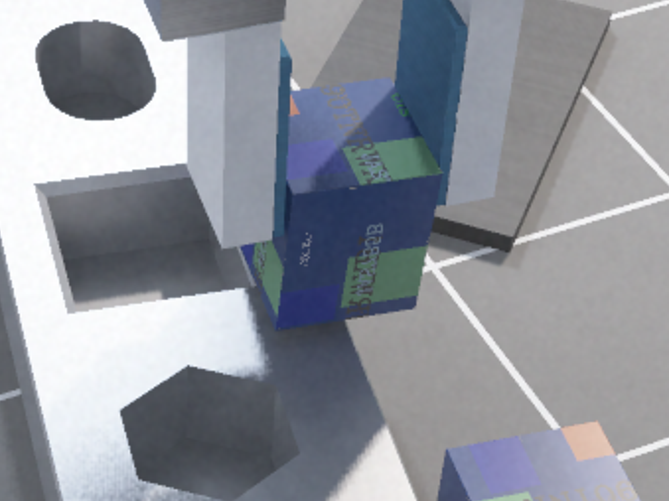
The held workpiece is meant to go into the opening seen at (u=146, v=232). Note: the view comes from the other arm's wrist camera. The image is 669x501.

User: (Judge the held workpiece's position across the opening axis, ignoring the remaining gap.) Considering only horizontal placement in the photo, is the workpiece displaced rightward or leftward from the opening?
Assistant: It's displaced rightward.

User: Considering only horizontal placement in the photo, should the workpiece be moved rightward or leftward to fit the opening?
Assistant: It should be moved leftward.

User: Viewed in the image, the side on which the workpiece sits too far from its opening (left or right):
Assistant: Right

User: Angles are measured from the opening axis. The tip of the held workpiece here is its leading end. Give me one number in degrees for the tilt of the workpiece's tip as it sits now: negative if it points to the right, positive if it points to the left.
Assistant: +2°

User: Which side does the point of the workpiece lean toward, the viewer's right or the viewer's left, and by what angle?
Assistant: The viewer's left, 2°

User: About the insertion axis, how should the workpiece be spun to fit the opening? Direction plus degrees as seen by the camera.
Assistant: CW 3°

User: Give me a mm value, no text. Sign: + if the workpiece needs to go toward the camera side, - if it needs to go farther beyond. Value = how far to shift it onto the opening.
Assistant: -10.4

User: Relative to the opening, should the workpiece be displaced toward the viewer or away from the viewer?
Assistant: Away from the viewer
